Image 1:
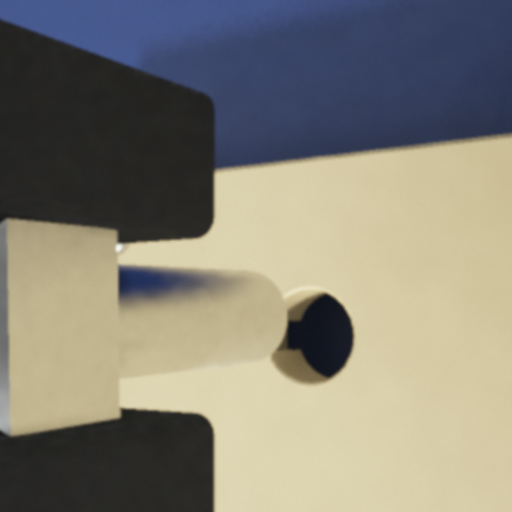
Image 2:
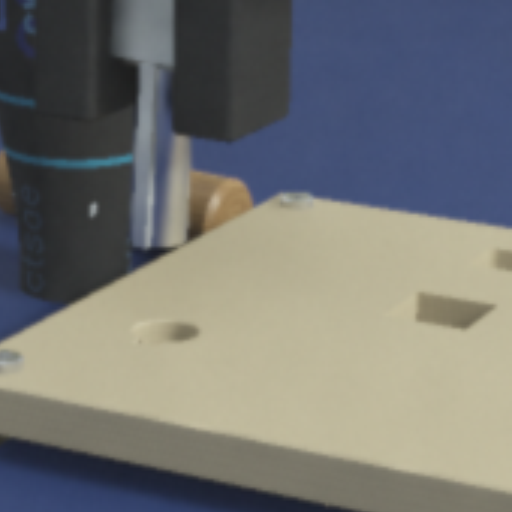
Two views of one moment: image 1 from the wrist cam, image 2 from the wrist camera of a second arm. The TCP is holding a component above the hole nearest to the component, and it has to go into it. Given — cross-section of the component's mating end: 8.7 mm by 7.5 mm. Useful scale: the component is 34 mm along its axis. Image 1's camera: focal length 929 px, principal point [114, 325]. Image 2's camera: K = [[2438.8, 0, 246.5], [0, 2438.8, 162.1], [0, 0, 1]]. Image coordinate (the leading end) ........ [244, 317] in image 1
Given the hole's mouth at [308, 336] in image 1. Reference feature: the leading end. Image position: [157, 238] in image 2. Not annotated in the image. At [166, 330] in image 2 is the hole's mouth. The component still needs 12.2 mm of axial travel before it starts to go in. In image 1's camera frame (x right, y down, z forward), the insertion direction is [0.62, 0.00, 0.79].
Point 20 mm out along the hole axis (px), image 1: [186, 338]
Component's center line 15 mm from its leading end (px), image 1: [136, 320]
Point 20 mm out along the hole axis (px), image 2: [168, 182]
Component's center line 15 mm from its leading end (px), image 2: [163, 125]
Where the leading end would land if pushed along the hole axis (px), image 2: [156, 328]
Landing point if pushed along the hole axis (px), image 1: [312, 318]
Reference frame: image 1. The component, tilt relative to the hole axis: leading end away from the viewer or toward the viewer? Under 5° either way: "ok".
ok
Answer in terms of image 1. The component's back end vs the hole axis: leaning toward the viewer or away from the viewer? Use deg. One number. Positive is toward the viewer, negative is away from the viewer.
1.5
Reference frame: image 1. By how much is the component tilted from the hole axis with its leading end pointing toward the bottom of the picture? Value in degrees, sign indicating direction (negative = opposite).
-1.4
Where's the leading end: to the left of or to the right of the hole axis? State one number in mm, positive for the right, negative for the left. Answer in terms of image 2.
-1
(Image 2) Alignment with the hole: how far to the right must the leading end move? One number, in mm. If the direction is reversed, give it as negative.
1
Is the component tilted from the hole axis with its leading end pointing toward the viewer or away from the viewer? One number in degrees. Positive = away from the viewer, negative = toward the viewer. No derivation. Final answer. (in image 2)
-0.6
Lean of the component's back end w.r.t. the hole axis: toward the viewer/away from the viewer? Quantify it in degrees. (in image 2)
0.6° away
